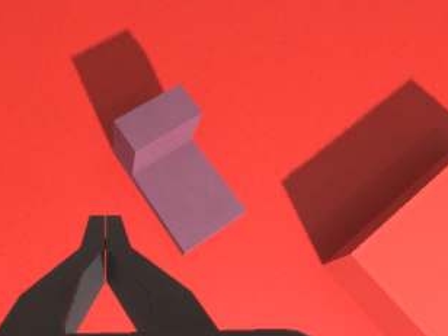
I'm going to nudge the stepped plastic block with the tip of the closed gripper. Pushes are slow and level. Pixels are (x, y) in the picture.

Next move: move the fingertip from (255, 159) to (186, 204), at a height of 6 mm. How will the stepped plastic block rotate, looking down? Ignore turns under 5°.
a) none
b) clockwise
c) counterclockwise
b
